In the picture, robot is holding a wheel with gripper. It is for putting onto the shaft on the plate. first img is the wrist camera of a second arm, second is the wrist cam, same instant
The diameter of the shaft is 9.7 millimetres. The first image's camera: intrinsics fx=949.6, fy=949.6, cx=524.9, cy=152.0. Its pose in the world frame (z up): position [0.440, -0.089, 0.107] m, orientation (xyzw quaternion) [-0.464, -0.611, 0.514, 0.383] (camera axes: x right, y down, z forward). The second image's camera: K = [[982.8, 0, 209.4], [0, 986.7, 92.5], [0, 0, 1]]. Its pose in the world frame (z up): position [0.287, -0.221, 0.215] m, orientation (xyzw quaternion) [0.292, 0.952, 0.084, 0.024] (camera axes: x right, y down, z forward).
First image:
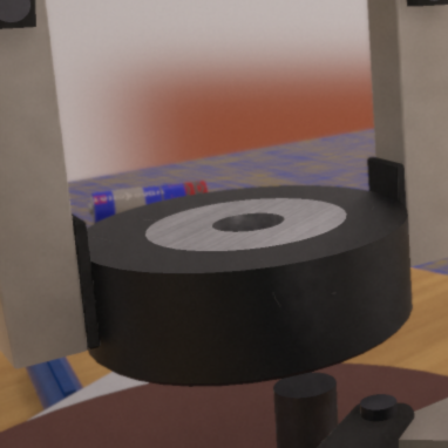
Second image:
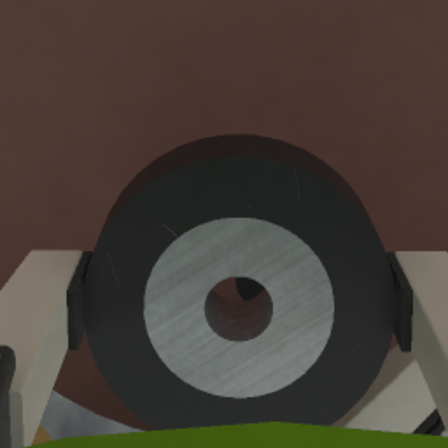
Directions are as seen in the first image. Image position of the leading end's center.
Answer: [257, 320]
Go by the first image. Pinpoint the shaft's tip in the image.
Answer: [305, 384]
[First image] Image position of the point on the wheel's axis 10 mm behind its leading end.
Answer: [251, 259]
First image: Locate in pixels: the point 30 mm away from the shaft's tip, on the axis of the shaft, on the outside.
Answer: [295, 198]
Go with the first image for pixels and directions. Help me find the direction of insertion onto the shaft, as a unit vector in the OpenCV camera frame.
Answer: [0.01, 0.98, 0.18]
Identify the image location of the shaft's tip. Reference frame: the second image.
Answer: [262, 282]
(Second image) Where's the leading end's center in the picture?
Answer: [238, 271]
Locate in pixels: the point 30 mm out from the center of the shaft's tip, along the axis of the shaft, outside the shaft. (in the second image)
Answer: [273, 354]
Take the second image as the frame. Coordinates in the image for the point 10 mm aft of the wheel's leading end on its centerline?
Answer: [238, 294]
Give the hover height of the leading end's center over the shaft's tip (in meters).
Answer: 0.010
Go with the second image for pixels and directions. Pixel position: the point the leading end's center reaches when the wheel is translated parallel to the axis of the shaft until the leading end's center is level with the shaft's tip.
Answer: [236, 252]
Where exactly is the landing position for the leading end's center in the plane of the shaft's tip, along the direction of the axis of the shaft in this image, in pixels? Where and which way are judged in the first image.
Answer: [260, 381]
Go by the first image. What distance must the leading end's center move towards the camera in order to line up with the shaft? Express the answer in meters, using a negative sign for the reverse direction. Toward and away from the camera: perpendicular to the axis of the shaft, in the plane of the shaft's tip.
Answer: 0.003
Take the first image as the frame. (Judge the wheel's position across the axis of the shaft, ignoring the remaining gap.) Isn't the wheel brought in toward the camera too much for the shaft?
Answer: No
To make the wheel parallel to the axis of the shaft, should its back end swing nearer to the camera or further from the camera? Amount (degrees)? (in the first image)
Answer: 1° further
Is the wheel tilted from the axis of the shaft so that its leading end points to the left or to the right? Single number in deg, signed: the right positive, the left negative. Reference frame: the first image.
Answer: 1
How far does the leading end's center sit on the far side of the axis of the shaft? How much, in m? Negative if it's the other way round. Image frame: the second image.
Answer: -0.006
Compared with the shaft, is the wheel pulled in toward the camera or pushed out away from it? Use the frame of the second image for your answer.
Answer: Pulled in
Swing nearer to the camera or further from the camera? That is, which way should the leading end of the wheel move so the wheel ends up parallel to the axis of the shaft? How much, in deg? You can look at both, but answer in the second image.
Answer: 0°
